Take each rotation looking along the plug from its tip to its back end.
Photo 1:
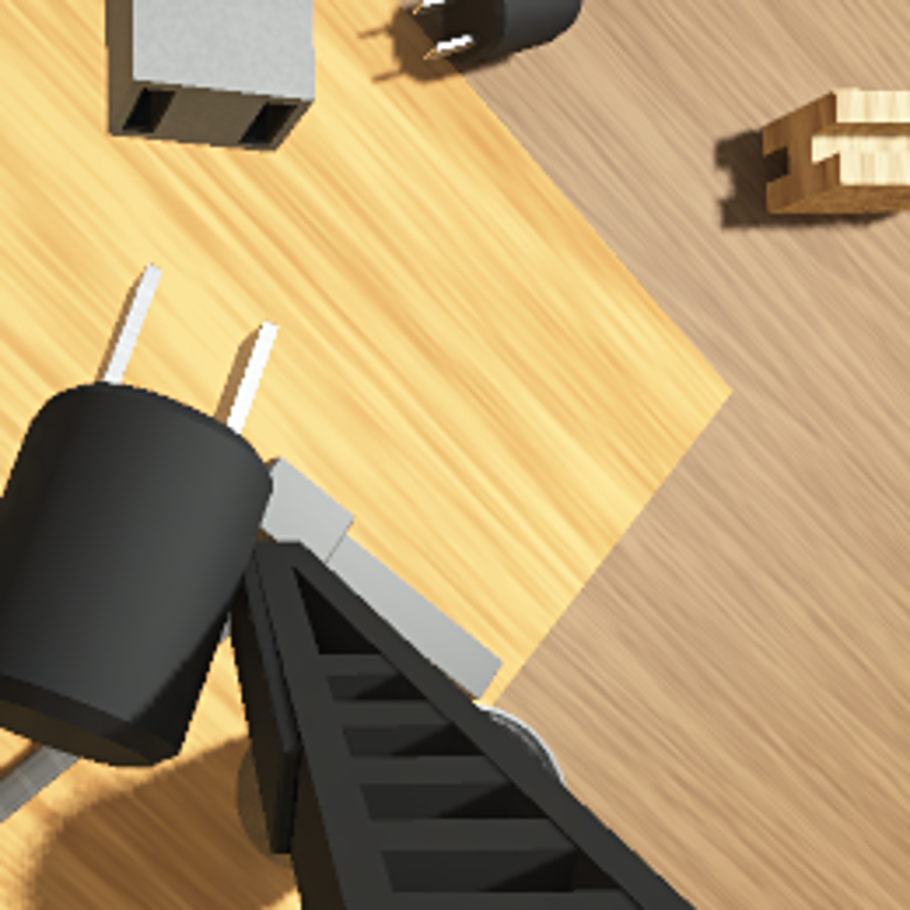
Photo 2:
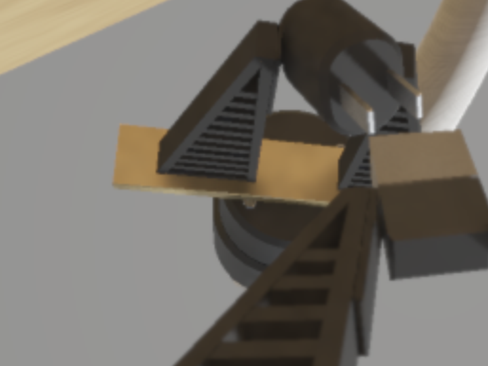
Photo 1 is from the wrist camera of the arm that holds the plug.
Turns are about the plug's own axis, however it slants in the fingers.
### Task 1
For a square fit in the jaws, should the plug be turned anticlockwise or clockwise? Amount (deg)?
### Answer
16 degrees clockwise
